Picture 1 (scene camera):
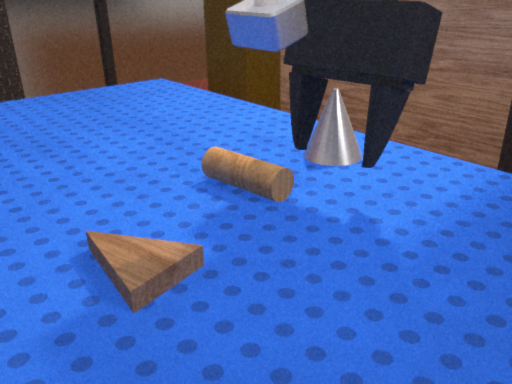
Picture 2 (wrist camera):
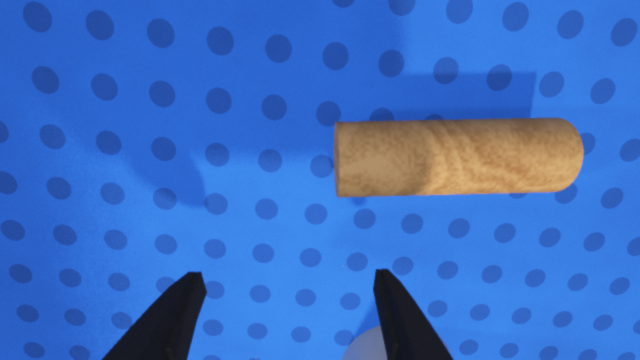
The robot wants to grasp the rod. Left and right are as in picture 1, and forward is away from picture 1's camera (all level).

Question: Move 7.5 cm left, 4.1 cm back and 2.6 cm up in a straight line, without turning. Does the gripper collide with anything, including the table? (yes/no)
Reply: no
